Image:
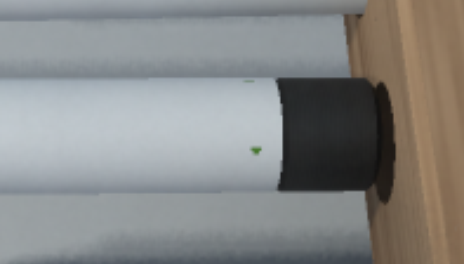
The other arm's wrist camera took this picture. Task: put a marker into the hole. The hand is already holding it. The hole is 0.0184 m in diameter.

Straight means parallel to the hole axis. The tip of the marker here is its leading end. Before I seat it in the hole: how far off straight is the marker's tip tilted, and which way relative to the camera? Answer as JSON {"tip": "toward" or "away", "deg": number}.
{"tip": "away", "deg": 3}
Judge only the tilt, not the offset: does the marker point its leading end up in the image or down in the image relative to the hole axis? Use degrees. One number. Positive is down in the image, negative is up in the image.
+1
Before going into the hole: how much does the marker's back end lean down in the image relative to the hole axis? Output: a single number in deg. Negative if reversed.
-1
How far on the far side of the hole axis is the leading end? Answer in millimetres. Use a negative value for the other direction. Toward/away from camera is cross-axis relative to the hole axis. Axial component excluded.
+0.7
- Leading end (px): [370, 134]
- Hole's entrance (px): [382, 142]
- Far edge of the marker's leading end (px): [359, 134]
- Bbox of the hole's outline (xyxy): [370, 81, 395, 204]
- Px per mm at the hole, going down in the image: 6.7
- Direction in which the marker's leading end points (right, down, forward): [1.00, 0.00, 0.07]
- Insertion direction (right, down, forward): [1.00, -0.02, 0.03]
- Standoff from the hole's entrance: 1.6 mm
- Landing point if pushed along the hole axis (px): [381, 134]
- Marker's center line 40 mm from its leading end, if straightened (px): [103, 140]
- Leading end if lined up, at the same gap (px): [371, 143]
